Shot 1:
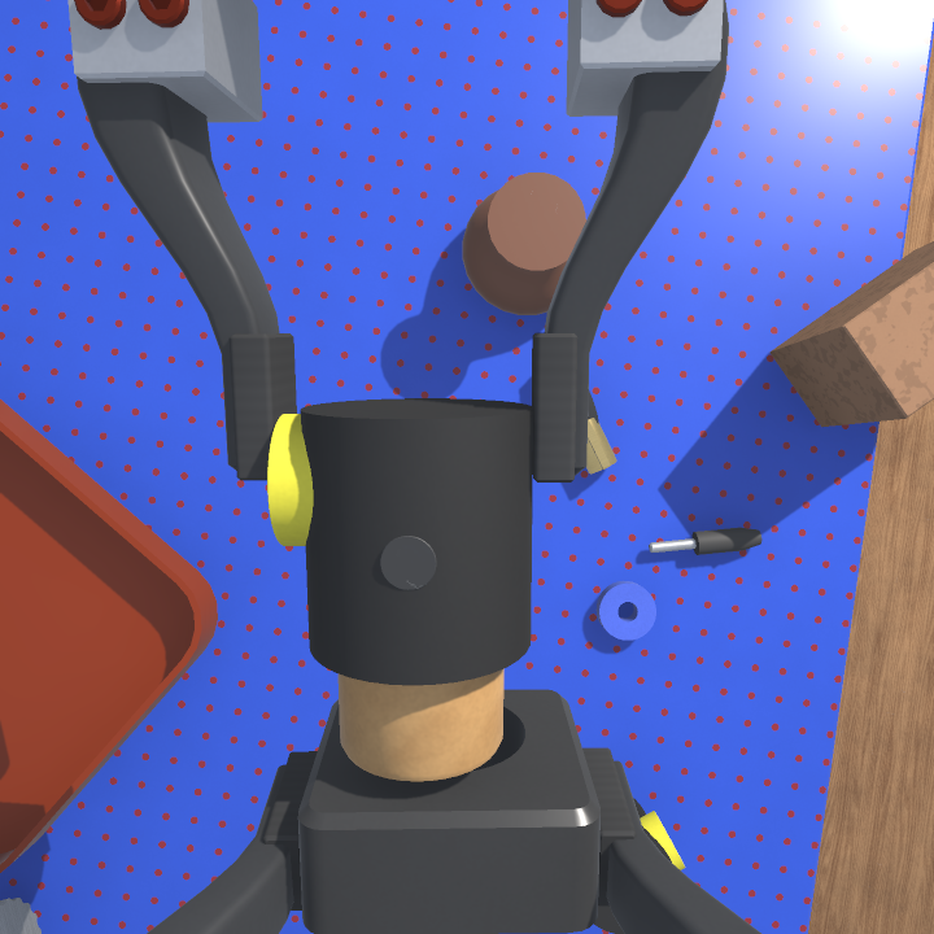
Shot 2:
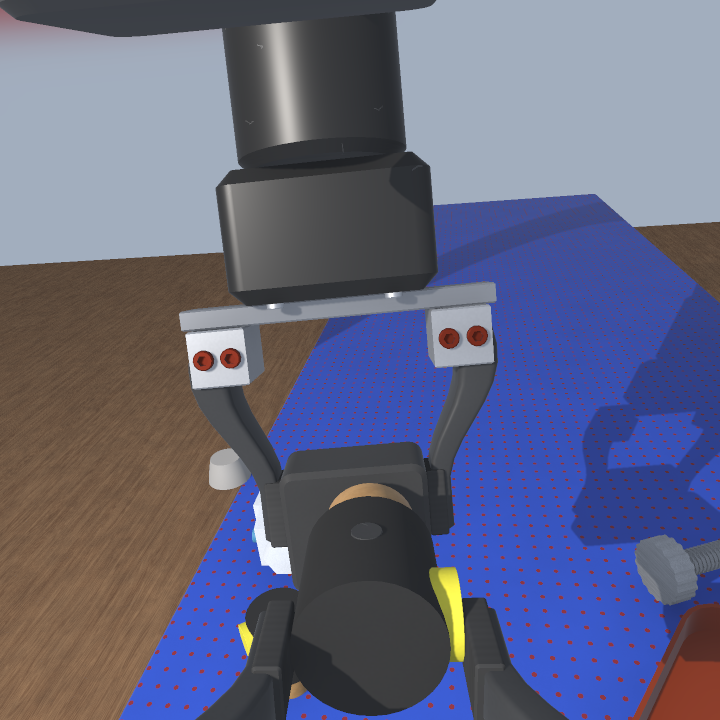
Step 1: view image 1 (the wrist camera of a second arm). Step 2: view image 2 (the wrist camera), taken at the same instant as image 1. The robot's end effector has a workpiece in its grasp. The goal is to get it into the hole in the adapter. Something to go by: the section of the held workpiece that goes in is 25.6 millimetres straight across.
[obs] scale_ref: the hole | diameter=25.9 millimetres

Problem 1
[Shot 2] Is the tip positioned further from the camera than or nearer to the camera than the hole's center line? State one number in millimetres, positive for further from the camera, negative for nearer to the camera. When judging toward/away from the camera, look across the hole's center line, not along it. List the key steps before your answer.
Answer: Shot 2: tip at (370, 520), hole at (359, 544)
Shot 1: tip at (422, 738), hole at (449, 730)
Let g be the gap along the axis, d the offset away from shot 2's camera, and s the offset to the right in shot 2
s ≈ 3.1 mm
In shot 2 it looks -6.7 mm out along the axis: 0.52 g + 0.85 d - 0.01 s = -6.7
In shot 1 it looks -1.1 mm out along the axis: 0.88 g + 0.48 d + 0.06 s = -1.1
Solving: g = 4.2 mm, d = -10.4 mm
=> -10.4
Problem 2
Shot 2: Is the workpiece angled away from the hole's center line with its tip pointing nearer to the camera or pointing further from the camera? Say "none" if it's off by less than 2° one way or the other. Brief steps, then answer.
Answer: If it were straight, the workpiece would be seen about 30° from end-on
It's seen about 30° from end-on
Its tail end leans 30 - 30 = 0°
=> none
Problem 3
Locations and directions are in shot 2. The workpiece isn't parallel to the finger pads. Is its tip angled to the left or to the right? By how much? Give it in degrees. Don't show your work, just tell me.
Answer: 0°
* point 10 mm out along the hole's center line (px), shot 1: (449, 676)
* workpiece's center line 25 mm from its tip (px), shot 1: (420, 586)
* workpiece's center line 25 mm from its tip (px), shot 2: (370, 572)
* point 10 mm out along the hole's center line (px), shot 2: (358, 563)
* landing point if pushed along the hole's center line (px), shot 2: (370, 513)
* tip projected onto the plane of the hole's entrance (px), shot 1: (422, 762)
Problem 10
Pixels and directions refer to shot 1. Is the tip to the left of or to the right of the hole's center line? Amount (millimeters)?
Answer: 4.5 mm left
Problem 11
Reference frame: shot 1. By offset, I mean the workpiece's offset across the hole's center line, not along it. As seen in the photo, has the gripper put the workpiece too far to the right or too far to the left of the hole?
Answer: It has put it too far to the left.
